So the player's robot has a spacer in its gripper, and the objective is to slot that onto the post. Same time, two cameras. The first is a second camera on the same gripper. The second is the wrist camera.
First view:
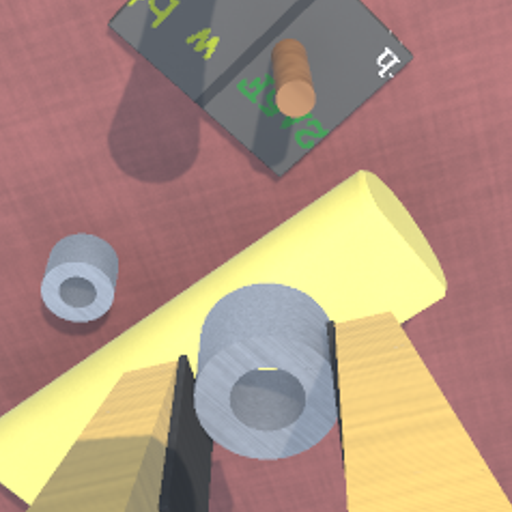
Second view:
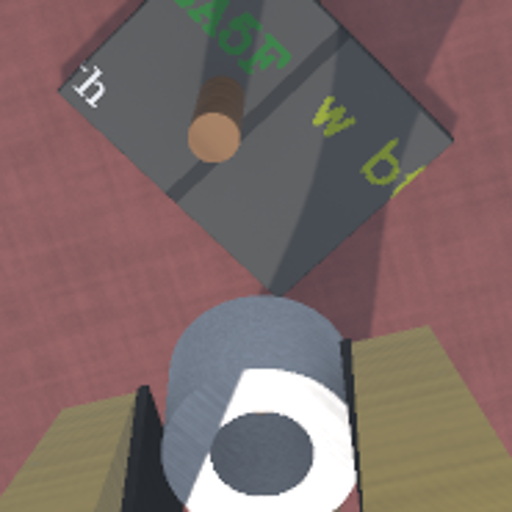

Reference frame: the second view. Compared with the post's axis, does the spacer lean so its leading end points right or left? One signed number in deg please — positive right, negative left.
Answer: -2
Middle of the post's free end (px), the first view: (295, 99)
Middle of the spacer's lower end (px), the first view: (266, 340)
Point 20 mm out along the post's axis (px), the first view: (302, 142)
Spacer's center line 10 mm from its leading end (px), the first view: (267, 384)
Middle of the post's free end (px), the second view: (213, 138)
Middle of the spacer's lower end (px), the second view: (260, 374)
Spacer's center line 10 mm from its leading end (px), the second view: (261, 433)
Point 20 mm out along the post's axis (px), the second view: (205, 178)
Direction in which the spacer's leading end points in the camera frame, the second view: [0.00, -0.42, 0.91]
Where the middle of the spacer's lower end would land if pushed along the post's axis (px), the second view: (272, 141)
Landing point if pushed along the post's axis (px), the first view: (251, 97)

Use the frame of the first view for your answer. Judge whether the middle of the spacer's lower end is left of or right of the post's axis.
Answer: Left
